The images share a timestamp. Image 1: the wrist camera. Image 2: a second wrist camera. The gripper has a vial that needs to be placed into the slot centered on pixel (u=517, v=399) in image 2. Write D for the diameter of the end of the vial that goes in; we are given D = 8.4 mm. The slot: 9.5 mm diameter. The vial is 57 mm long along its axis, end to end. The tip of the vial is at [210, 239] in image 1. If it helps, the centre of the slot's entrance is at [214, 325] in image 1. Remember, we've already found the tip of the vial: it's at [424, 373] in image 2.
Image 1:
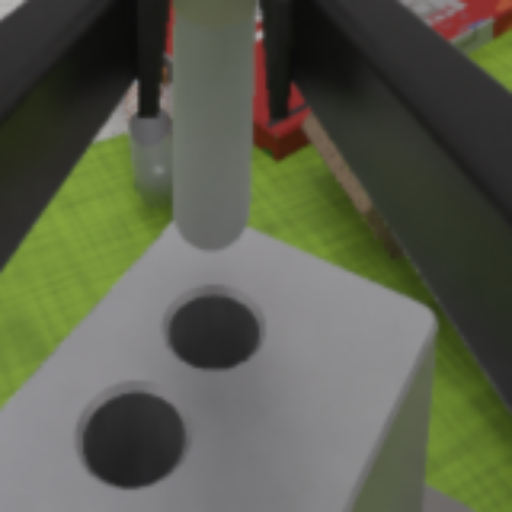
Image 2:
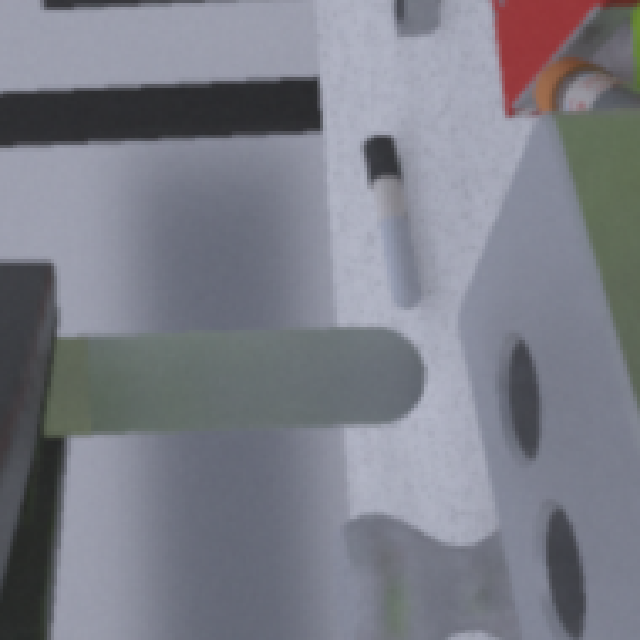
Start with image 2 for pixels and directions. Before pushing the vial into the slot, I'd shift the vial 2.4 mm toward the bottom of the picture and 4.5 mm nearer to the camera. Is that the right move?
Yes. It's already straight, so go ahead.

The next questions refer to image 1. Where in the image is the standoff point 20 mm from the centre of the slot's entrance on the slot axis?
[216, 161]

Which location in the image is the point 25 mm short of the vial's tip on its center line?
[214, 32]

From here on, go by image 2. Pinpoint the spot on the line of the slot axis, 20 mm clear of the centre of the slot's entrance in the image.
[267, 409]

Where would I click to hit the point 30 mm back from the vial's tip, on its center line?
[68, 386]

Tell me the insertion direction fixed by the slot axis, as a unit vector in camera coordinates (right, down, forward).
[1.00, -0.04, -0.04]

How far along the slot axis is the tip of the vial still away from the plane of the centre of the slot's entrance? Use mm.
6.2 mm

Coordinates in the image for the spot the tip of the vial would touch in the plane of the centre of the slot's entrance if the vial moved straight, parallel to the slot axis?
[499, 371]

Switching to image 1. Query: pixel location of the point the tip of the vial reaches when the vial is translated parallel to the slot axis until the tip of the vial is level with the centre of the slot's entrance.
[210, 287]
